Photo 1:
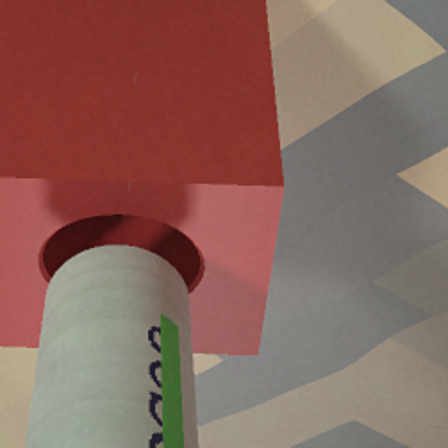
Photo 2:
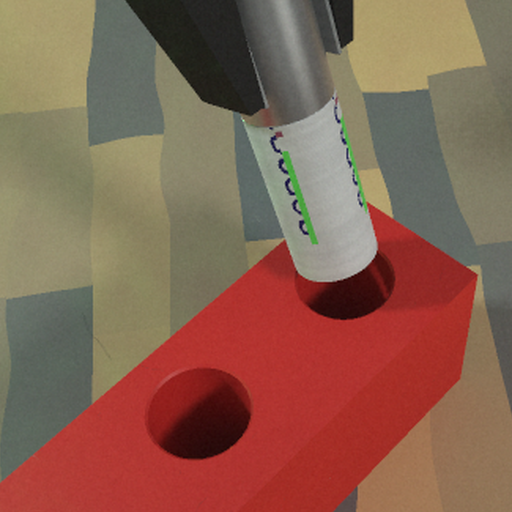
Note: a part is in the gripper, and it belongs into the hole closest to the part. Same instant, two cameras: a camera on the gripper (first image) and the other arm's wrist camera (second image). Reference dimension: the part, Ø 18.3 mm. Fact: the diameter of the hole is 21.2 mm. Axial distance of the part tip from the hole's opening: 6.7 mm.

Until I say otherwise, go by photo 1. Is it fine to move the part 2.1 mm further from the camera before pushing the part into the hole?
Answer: No. Tilt the part's tail end 18 deg further from the camera, pivoting on its leading end. Then make that move, and push it straight in.
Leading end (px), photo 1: (117, 302)
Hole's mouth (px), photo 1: (121, 265)
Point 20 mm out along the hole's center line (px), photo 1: (112, 415)
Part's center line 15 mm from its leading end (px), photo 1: (114, 395)
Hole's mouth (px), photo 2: (344, 278)
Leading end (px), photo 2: (336, 255)
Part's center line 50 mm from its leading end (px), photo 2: (267, 36)
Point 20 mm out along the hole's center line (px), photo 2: (342, 218)
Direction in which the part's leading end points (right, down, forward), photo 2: [0.24, 0.68, 0.69]
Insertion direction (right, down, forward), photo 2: [0.03, 0.51, 0.86]
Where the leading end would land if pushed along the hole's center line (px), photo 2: (337, 274)
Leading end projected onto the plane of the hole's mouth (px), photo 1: (120, 256)
